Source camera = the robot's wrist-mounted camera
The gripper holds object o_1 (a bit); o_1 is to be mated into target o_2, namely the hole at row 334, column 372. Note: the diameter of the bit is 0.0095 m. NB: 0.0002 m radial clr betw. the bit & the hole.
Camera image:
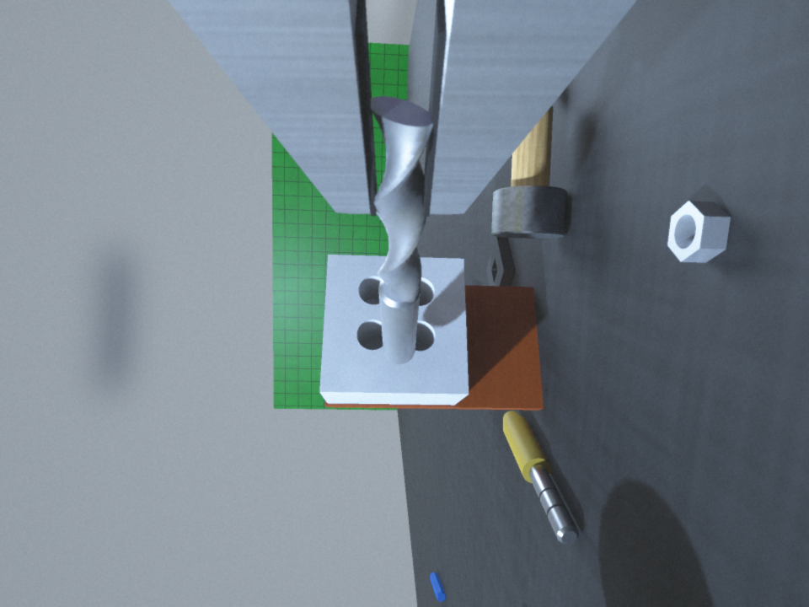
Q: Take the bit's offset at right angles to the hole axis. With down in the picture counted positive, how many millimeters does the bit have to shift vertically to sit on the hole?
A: -6.1 mm
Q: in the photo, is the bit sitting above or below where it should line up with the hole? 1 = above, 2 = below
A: 2
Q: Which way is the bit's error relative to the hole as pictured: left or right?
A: Right
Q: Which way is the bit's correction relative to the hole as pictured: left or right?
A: Left
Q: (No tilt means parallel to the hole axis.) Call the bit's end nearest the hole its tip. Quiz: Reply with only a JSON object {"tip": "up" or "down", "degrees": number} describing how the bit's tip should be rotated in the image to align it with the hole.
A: {"tip": "up", "degrees": 7}
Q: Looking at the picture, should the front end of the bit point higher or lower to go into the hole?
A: higher
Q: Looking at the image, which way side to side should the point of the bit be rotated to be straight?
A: Left
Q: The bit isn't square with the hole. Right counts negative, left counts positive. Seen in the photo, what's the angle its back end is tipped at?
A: 3°
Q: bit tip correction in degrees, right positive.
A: -3
